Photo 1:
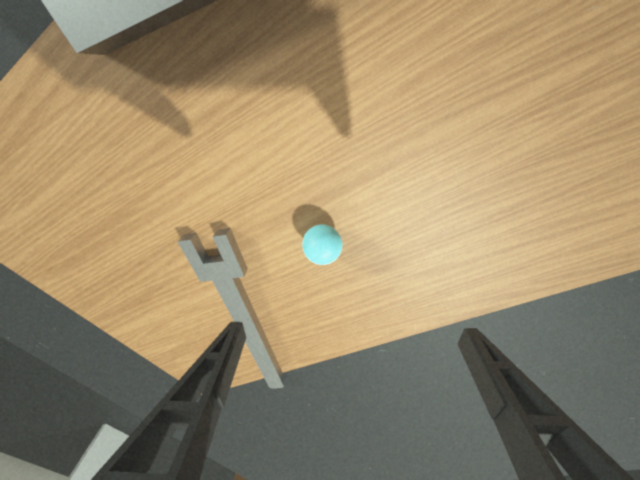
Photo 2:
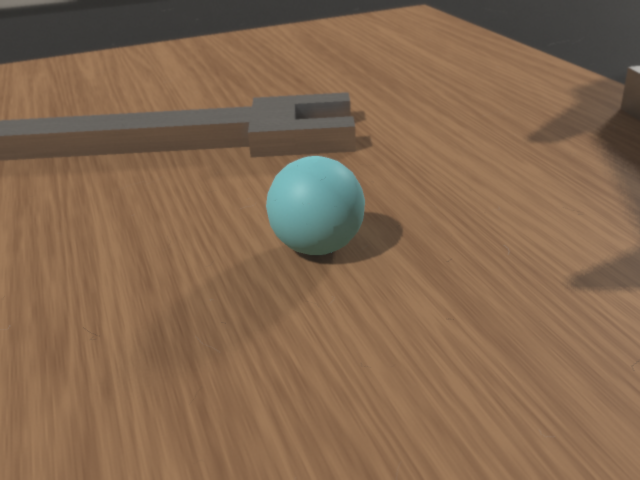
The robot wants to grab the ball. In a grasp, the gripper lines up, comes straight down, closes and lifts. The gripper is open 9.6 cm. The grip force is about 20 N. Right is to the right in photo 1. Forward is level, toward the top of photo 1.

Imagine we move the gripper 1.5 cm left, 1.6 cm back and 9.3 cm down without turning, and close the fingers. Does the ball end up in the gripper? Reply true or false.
true

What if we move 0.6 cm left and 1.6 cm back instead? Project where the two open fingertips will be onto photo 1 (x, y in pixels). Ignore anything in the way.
(237, 350) and (436, 357)

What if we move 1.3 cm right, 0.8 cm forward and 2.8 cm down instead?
(282, 276) and (468, 280)
